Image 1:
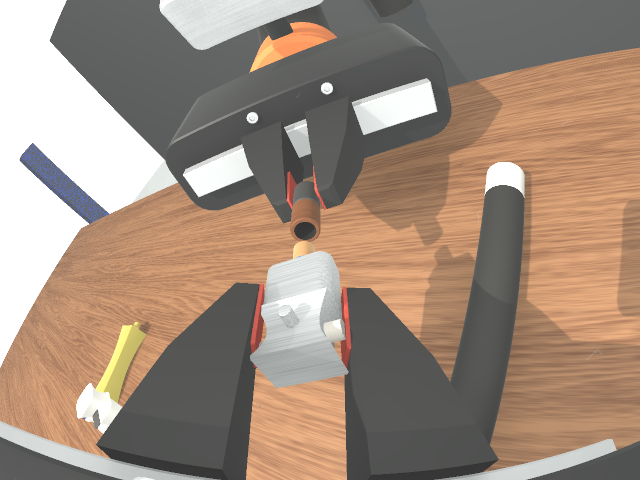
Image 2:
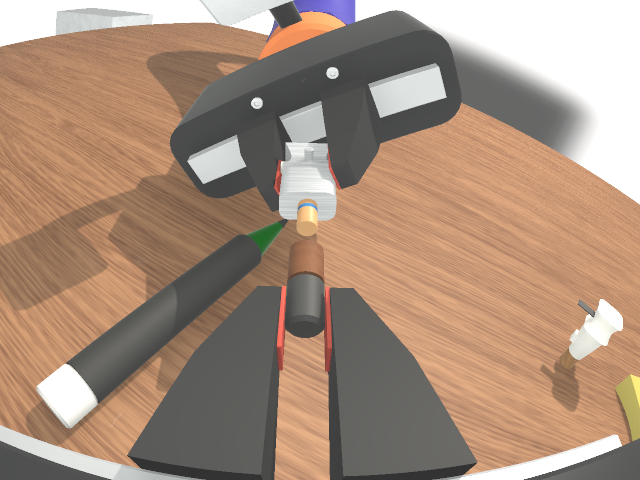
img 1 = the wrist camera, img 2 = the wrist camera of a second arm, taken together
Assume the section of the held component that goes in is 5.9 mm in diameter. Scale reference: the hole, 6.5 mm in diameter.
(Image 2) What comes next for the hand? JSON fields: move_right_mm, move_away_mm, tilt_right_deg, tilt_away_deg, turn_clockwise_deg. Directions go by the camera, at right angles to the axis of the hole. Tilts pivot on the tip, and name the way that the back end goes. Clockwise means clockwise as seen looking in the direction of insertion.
{"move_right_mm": 0.0, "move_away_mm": 0.0, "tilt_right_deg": 0, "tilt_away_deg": 0, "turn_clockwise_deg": 0}
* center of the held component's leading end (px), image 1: (304, 249)
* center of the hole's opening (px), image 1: (305, 231)
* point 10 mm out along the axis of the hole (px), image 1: (304, 252)
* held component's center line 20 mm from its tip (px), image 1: (302, 302)
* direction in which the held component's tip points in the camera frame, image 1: [0.00, -0.59, 0.81]
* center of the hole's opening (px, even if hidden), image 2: (306, 251)
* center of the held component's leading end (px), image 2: (307, 228)
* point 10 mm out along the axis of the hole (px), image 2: (307, 225)
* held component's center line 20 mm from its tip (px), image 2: (308, 186)
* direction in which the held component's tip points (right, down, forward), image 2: [0.00, 0.69, -0.73]
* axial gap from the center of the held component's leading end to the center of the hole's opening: 8.6 mm
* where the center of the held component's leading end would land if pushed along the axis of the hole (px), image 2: (306, 251)
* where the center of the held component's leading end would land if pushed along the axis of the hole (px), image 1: (305, 230)
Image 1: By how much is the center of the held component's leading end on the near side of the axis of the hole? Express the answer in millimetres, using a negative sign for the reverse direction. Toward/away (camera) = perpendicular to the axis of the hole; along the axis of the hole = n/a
0.0
